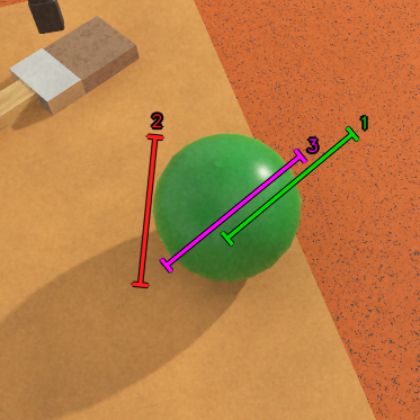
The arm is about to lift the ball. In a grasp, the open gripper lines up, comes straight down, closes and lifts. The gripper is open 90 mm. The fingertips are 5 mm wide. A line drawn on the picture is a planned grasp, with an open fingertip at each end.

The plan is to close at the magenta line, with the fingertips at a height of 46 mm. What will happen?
It's held firmly, and lifts cleanly.
